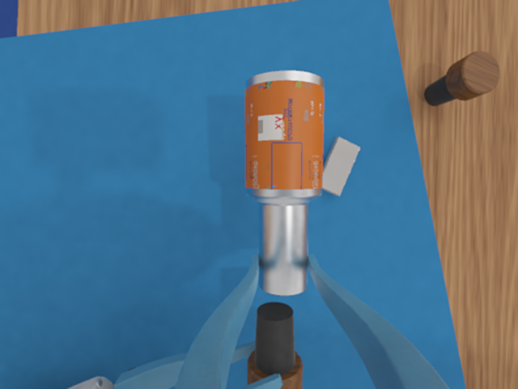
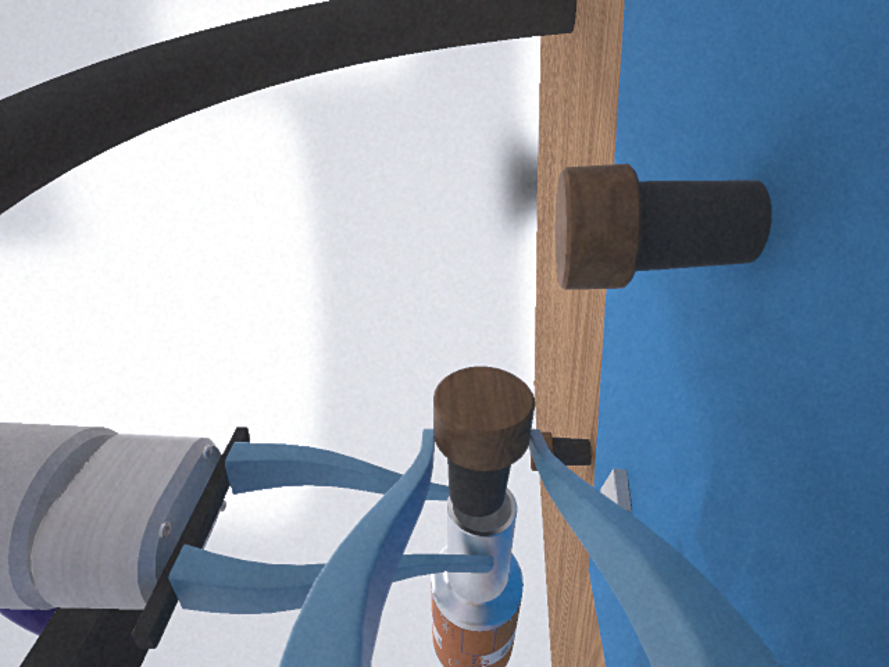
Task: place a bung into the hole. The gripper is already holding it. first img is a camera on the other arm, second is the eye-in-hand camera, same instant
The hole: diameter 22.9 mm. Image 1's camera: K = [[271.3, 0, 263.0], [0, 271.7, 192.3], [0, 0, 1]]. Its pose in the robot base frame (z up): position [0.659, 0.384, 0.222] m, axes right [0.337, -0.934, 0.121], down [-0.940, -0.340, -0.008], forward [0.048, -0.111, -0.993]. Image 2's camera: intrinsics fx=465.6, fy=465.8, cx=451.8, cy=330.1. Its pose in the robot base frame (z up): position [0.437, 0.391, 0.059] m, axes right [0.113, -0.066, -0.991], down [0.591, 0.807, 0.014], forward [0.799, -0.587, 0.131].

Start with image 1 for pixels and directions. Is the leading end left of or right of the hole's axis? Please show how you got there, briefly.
Leading end at (275, 310), hole at (282, 284)
Gap along the axis ≈ 13.6 mm
Pushed straight in, it lands at (275, 287)
Its miss has a component of 7.7 px left
Scale that way ≈ 1.8 px/mm
Offset = 7.7 / 1.8 = 4.3 mm
So: Left
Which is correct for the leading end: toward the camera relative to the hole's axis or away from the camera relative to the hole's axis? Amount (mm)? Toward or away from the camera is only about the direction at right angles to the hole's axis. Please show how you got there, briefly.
Image 1: leading end at (275, 310), hole at (282, 284)
Image 2: leading end at (476, 492), hole at (482, 505)
Let g be the gap along the axis, d the offset away from image 1's camera, and s the offset to the right in image 1
s ≈ -4.3 mm
In image 1 it looks 13.7 mm out along the axis: 0.92 g - 0.4 d - 0.01 s = 13.7
In image 2 it looks -2.2 mm across the axis (right is positive): 0.98 d - 0.19 s = -2.2
Solving: g = 13.5 mm, d = -3.1 mm
So: Toward, 3.1 mm
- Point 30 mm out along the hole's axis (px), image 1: (282, 335)
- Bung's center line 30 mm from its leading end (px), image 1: (274, 361)
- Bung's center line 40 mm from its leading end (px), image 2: (483, 410)
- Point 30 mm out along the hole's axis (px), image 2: (486, 451)
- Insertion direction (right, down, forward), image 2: [-0.01, 0.83, 0.55]
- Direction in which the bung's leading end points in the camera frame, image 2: [-0.02, 0.83, 0.55]
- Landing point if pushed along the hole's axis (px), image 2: (475, 515)
